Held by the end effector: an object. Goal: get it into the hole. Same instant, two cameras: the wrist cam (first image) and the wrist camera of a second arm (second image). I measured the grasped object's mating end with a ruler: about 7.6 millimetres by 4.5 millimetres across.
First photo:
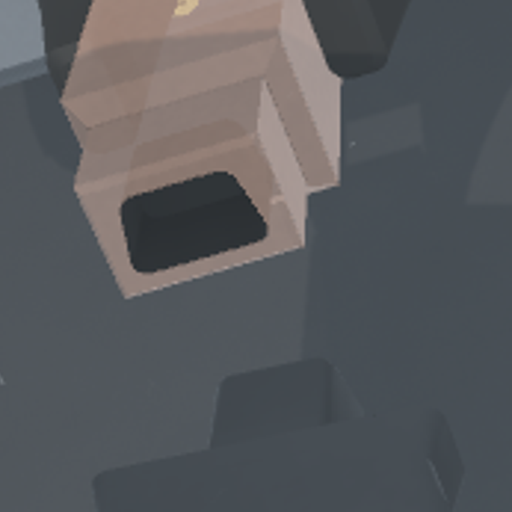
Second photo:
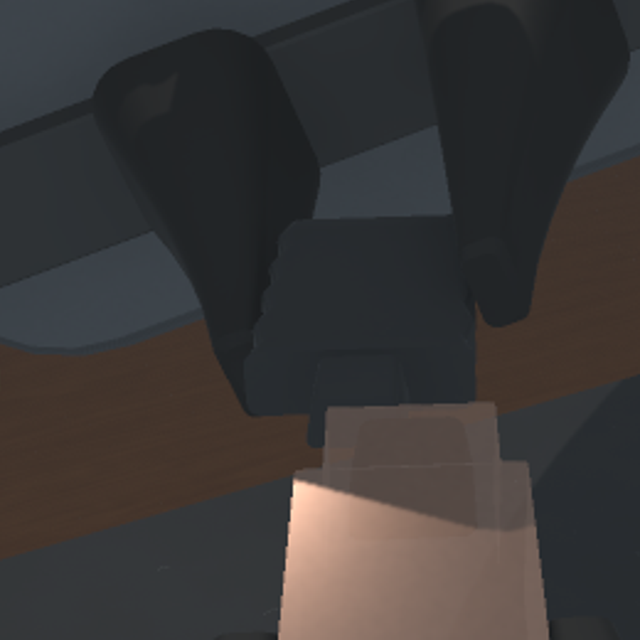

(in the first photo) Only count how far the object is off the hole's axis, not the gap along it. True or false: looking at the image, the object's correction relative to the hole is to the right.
False
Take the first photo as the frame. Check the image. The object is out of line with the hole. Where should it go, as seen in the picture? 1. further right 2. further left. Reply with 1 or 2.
2
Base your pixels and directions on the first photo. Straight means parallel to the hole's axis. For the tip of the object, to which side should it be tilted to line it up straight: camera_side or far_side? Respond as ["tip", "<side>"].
["tip", "far_side"]
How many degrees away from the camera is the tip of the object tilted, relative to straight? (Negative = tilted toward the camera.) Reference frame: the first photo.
-5°
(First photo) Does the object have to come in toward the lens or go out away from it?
in
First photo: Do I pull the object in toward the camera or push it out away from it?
Pull it in toward the camera, 3 mm.
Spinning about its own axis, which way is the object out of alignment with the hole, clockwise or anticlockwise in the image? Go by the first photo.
It's out clockwise.
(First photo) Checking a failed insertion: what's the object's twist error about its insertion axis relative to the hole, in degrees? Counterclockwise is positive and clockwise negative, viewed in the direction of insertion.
-2°
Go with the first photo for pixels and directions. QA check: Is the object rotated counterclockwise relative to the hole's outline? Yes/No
No
